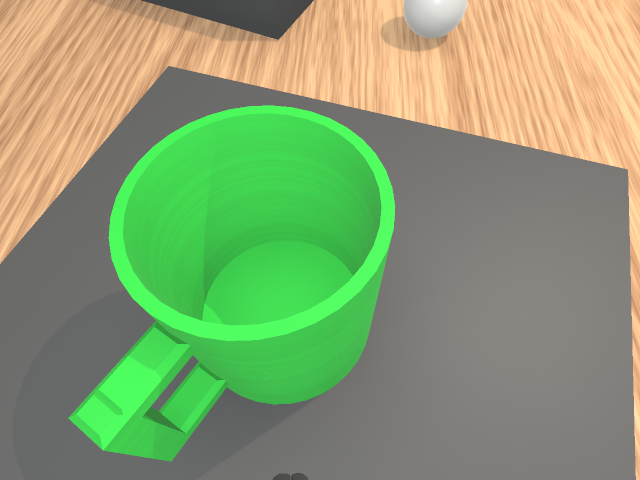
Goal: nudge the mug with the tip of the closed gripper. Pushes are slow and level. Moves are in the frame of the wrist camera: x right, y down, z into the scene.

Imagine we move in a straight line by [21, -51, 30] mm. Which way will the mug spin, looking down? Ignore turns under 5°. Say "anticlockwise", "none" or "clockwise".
anticlockwise

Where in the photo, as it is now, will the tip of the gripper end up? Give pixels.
[365, 264]
